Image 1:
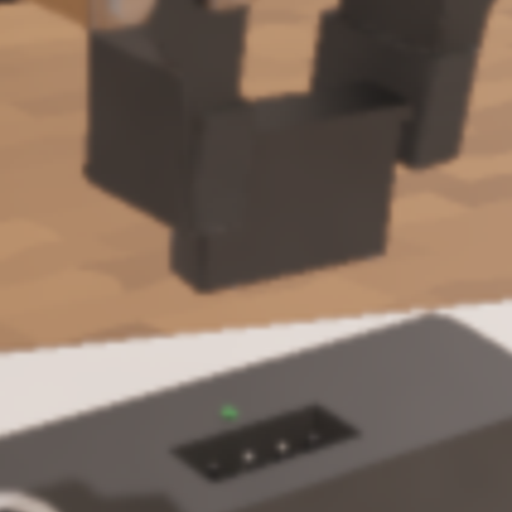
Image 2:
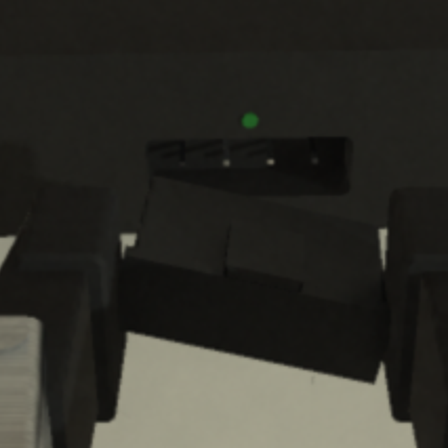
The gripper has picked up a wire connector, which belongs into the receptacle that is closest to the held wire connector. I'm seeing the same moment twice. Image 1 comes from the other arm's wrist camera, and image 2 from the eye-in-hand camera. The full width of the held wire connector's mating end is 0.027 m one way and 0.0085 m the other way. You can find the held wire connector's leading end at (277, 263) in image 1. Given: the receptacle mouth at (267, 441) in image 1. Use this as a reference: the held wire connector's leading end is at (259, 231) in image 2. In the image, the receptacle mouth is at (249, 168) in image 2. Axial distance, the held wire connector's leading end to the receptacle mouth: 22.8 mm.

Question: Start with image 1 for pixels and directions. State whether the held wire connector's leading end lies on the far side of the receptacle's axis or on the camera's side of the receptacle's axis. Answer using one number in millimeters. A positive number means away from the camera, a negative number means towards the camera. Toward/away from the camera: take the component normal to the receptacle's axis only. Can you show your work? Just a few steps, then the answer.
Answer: Image 1: leading end at (277, 263), receptacle at (267, 441)
Image 2: leading end at (259, 231), receptacle at (249, 168)
Let g be the gap along the axis, d the offset away from image 1's camera, and s the offset to the right in image 1
s ≈ -3.9 mm
In image 1 it looks 21.6 mm out along the axis: 0.87 g + 0.48 d = 21.6
In image 2 it looks 0.4 mm across the axis (right is positive): 0.81 d + 0.59 s = 0.4
Solving: g = 23.0 mm, d = 3.3 mm
So: +3.3

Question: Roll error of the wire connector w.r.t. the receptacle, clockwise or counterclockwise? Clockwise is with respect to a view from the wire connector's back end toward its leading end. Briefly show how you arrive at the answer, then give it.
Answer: Across its leading end, its midline runs from (182, 284) to (370, 244)
Matched to the receptacle, that would run from (196, 293) to (355, 235)
So it's rolled about 13° clockwise
So: clockwise

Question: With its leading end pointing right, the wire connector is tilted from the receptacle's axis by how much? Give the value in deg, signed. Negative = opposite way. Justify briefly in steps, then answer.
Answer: Leading end at (277, 263)
10 mm back along its center line: (284, 186)
If it were straight, that would be at (295, 187)
The difference has a component of 10.7 px left
At about 8.28 px/mm, that's 10.7 / 8.28 = 1.3 mm
Its back end leans asin(1.3 / 10) = 7° that way, so its leading end points right
So: +7

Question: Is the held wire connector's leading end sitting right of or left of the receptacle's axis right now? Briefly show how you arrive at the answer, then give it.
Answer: Leading end at (277, 263), receptacle at (267, 441)
Gap along the axis ≈ 22.8 mm
Pushed straight in, it lands at (241, 423)
Its miss has a component of 29.6 px left
Scale that way ≈ 7.67 px/mm
Offset = 29.6 / 7.67 = 3.9 mm
So: left

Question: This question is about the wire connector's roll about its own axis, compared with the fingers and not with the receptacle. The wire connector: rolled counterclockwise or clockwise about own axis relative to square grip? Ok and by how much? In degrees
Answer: clockwise, 13 degrees
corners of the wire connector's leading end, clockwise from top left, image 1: (165, 270), (351, 231), (388, 257), (199, 297)
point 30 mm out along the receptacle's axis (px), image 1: (318, 226)
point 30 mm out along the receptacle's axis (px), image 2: (261, 303)
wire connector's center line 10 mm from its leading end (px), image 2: (255, 274)
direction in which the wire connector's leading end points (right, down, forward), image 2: [0.03, -0.49, 0.87]
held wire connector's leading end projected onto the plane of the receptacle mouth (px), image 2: (249, 135)

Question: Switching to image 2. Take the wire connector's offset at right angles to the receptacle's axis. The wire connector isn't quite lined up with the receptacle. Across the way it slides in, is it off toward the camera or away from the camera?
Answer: toward

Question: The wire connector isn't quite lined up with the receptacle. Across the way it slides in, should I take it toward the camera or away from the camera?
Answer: away

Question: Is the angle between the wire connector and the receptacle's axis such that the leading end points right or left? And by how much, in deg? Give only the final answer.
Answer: right, 5 degrees

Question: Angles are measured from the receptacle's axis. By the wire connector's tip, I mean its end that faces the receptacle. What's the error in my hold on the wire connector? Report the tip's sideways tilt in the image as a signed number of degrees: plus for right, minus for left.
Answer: 5°
